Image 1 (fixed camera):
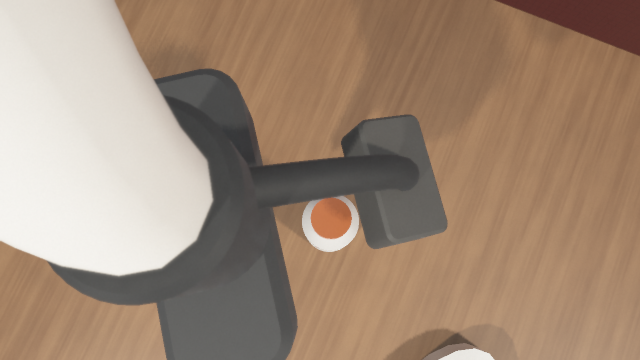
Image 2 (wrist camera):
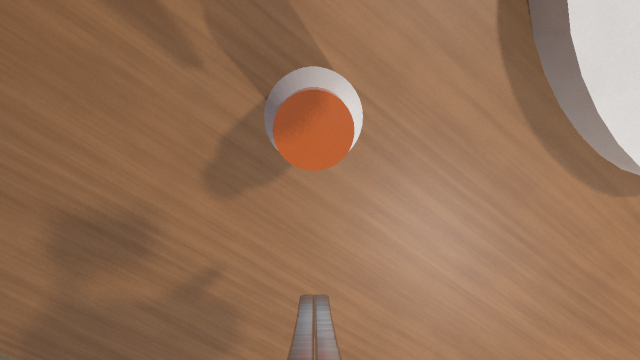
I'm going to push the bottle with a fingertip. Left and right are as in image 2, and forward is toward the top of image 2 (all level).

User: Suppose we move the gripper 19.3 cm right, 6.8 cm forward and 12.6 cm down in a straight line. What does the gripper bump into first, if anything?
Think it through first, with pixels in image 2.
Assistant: Path of the gripper's tip: [314, 298] to [599, 80]
Height above the table: 10.5 cm to -2.1 cm
After 18.4 cm, a finger hits the oval plastic block at [597, 109].
Answer: The oval plastic block
